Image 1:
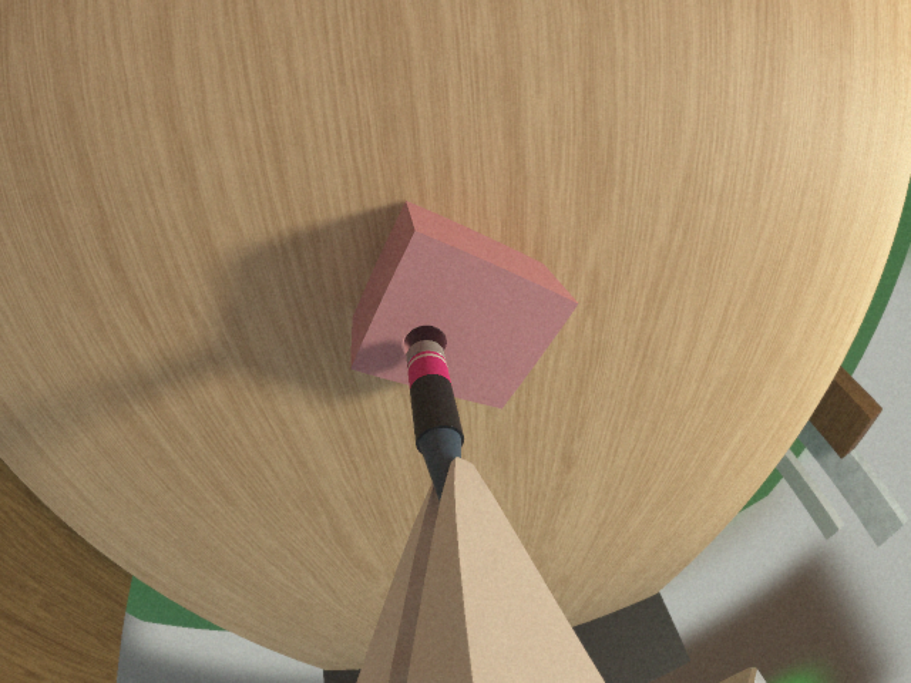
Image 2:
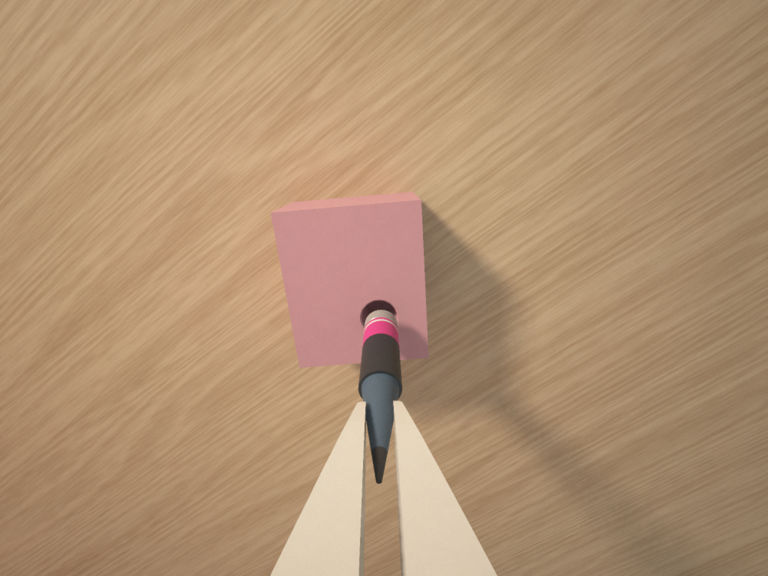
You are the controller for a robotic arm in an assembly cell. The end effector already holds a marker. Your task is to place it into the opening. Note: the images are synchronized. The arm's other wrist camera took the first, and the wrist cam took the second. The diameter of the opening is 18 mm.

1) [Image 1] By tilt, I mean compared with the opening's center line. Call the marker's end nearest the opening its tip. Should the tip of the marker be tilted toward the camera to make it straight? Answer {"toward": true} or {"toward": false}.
{"toward": true}
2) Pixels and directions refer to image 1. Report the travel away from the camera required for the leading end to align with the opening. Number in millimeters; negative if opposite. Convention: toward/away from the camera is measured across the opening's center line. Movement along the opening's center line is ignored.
-1
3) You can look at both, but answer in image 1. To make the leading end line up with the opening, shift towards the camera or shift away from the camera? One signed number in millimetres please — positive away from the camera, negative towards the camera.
-1
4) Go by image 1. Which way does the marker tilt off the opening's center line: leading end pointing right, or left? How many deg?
2° right
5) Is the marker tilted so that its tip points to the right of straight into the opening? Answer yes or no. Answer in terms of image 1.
yes
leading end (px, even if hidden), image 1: (425, 354)
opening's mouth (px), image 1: (424, 344)
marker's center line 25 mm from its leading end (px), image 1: (431, 393)
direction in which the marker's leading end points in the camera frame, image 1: [-0.16, -0.55, 0.82]
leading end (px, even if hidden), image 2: (381, 323)
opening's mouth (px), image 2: (379, 317)
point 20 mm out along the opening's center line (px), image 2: (379, 336)
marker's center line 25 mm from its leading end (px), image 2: (380, 351)
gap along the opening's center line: 6 mm
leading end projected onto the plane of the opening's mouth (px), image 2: (381, 318)
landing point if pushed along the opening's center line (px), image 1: (423, 345)
